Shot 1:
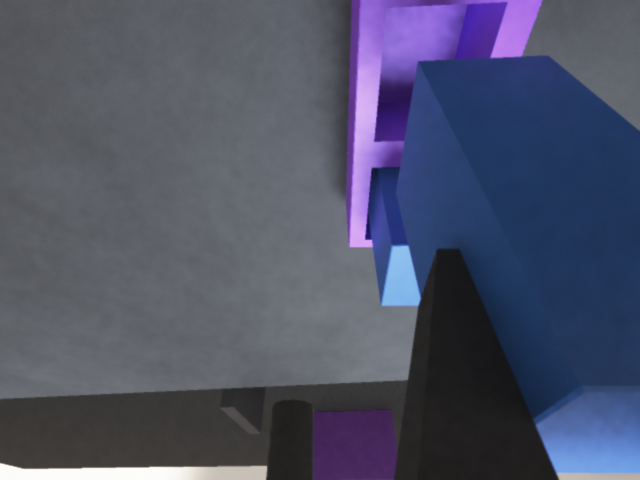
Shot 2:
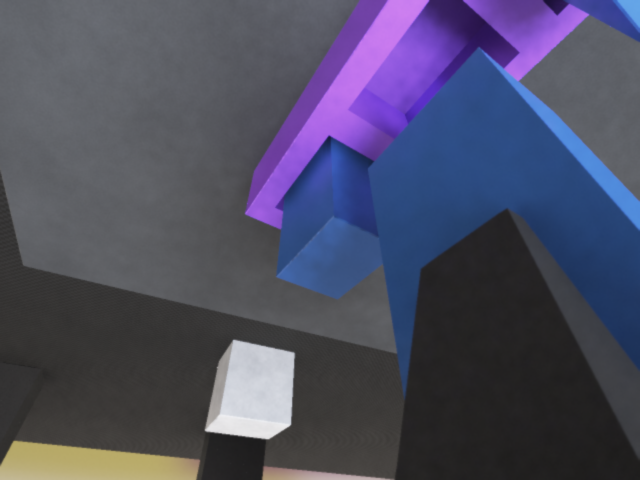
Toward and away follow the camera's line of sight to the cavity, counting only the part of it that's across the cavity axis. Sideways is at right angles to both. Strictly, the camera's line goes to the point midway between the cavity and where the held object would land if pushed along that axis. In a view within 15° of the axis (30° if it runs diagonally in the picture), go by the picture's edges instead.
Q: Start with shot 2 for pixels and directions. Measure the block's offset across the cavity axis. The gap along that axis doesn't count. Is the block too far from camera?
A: Yes
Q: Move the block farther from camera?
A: No
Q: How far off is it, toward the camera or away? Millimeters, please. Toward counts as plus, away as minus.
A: -0.7 mm
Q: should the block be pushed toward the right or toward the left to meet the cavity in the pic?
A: toward the right
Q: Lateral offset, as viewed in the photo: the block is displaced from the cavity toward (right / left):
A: Left
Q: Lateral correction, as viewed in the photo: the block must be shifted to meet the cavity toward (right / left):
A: Right
